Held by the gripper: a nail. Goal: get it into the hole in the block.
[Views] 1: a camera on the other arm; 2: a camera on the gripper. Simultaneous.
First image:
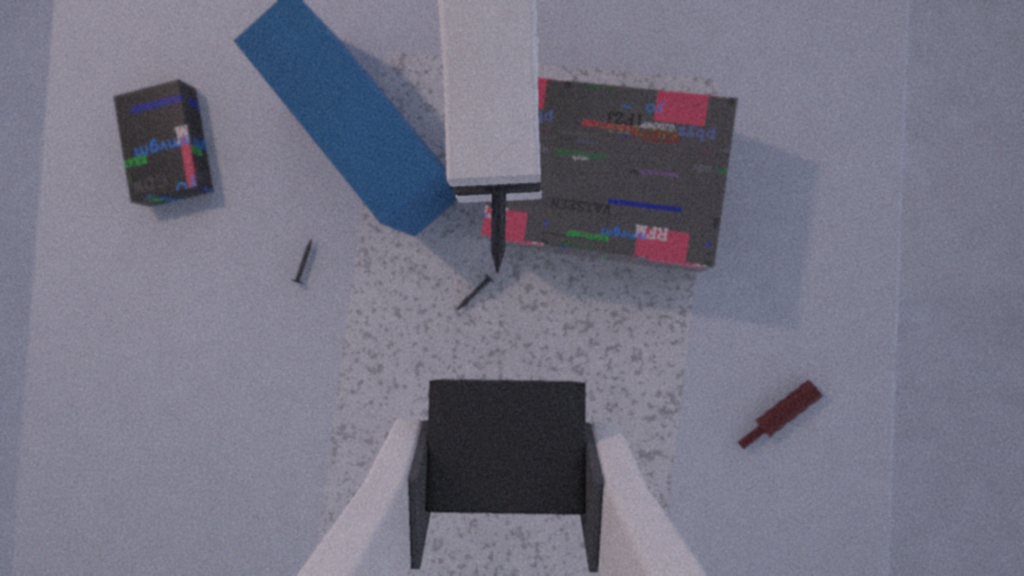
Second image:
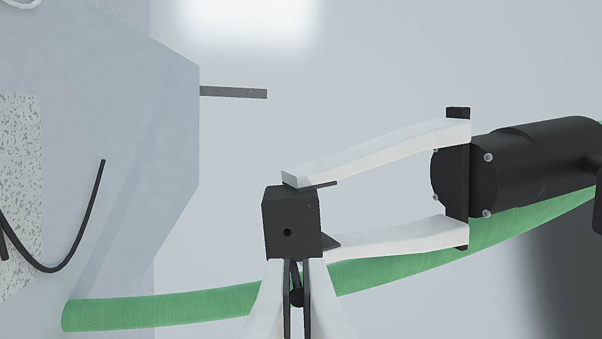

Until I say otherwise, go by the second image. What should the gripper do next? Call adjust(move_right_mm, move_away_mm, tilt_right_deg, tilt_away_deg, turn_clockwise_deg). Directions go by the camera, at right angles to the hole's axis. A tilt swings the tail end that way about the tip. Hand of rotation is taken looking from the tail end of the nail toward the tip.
adjust(-2.4, -1.6, -6, 1, 0)
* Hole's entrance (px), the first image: [504, 380]
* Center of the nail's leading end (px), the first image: [497, 273]
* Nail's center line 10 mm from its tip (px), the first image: [498, 228]
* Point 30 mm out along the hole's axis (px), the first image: [506, 247]
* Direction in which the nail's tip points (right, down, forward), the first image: [-0.02, 1.00, -0.04]
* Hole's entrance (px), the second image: [287, 232]
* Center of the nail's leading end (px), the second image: [291, 259]
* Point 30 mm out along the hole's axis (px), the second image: [285, 262]
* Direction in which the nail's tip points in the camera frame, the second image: [-0.11, -0.20, 0.97]
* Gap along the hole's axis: 23.7 mm
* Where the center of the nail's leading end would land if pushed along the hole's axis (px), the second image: [292, 236]
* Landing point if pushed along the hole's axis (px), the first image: [495, 380]
